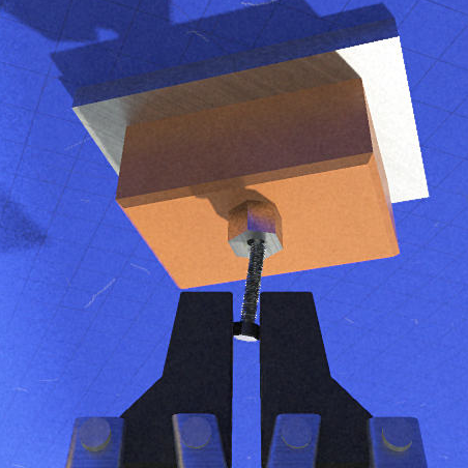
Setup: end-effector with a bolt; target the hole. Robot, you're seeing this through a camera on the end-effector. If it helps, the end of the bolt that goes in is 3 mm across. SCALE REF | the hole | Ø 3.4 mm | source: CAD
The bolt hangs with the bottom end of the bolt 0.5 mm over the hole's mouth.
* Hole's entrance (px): (255, 245)
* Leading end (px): (258, 245)
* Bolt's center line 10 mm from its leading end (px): (251, 295)
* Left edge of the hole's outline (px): (246, 245)
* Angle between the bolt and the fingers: 21°
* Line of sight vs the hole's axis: 57°
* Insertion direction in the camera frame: [0.00, -0.73, 0.68]
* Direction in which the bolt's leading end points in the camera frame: [0.14, -0.87, 0.48]
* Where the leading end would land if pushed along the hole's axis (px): (258, 243)
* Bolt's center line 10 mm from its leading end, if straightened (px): (259, 290)
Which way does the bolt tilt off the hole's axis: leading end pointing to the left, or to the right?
Right
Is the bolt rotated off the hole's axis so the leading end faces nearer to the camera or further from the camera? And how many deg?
14° nearer
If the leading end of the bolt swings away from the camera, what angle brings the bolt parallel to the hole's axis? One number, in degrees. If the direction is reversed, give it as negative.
14
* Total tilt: 16°
